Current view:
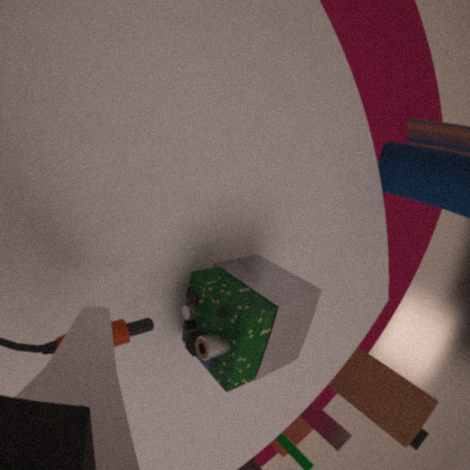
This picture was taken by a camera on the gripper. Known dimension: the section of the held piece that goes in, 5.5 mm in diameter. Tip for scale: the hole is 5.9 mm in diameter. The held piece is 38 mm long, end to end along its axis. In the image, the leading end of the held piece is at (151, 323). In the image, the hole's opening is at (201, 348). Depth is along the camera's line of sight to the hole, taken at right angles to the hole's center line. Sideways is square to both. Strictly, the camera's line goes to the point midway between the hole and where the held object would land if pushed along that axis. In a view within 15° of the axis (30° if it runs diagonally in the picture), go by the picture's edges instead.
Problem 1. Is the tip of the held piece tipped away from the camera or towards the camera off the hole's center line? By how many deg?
3.4° towards

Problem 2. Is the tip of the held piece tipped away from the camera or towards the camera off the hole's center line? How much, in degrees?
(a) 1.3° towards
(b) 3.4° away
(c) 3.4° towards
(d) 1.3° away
c

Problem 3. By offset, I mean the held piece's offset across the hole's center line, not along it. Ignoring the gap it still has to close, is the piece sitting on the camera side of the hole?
Yes

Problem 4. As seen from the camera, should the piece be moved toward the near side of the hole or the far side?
far

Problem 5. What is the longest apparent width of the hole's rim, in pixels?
12

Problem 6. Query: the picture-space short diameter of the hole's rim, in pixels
6

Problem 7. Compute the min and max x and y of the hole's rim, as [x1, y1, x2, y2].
[198, 342, 205, 354]

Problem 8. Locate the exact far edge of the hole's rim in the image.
(198, 349)

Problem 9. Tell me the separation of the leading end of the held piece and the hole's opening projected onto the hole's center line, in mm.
26.6

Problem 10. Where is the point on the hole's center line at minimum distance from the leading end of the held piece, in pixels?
(149, 363)

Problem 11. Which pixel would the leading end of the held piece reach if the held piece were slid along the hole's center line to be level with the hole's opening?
(208, 310)

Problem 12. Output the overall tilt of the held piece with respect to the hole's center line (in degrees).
5.2
